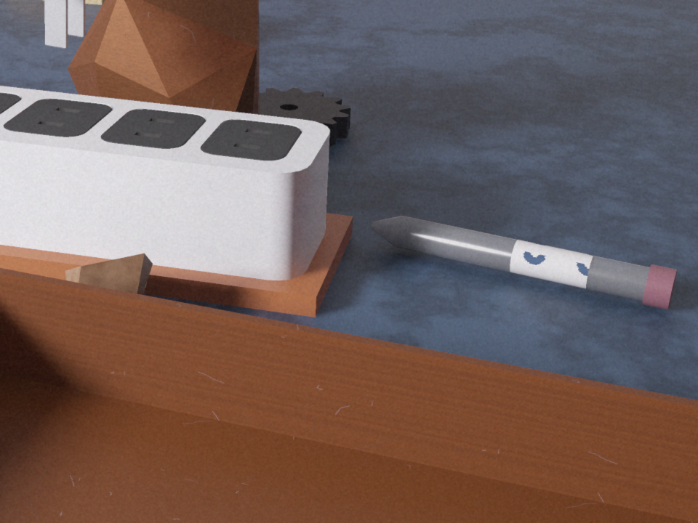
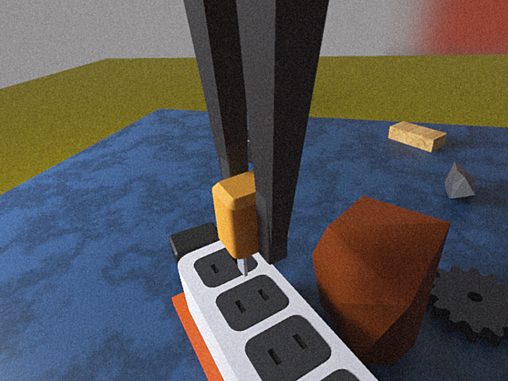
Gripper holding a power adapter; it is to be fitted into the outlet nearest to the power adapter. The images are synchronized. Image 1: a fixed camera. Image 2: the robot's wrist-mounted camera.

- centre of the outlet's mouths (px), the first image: (59, 116)
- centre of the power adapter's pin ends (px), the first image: (65, 41)
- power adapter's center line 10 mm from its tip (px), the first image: (65, 7)
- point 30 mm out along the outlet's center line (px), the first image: (52, 18)
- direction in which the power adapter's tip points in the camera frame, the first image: [-0.12, 0.88, 0.46]
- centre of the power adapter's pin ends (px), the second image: (255, 266)
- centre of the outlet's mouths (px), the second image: (252, 300)
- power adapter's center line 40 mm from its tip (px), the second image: (251, 193)
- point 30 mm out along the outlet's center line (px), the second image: (246, 253)
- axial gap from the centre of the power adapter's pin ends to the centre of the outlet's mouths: 23 mm
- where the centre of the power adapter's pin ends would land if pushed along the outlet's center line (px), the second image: (259, 301)
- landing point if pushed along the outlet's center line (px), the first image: (70, 114)
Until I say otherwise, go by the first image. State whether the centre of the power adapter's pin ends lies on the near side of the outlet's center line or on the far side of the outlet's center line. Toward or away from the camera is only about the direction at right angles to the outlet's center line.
far side
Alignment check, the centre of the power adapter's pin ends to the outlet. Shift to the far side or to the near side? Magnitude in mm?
near side, 1 mm
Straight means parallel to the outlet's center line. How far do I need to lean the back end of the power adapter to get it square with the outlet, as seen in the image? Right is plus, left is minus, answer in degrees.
-4°
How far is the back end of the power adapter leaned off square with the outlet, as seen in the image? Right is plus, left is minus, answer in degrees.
4°
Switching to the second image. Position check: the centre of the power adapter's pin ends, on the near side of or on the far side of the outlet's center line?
near side
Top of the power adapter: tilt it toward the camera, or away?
Away
